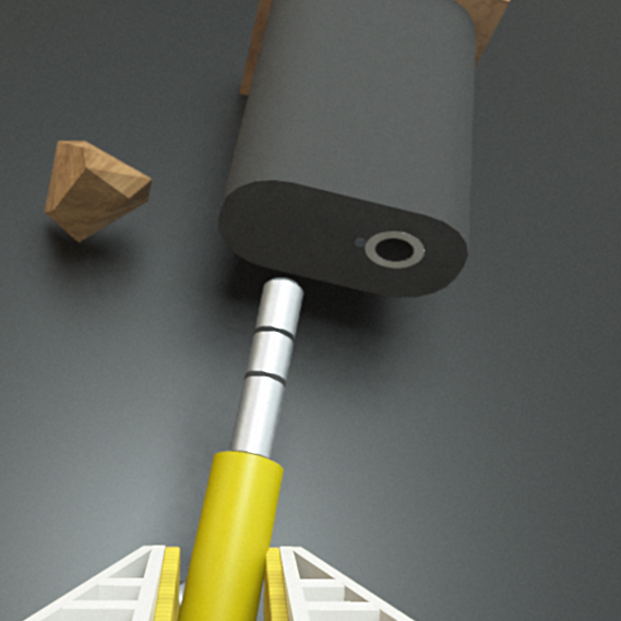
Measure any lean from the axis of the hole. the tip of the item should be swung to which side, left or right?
left
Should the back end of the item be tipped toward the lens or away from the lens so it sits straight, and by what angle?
Toward the lens, 7°
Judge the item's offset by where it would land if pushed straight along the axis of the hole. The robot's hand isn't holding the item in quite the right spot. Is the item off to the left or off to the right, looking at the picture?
It's off to the left.
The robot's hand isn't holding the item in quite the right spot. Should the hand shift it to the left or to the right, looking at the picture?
It should shift it to the right.
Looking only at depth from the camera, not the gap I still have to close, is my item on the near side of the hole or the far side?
It's on the near side.
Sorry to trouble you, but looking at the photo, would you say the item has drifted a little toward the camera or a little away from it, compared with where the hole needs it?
toward
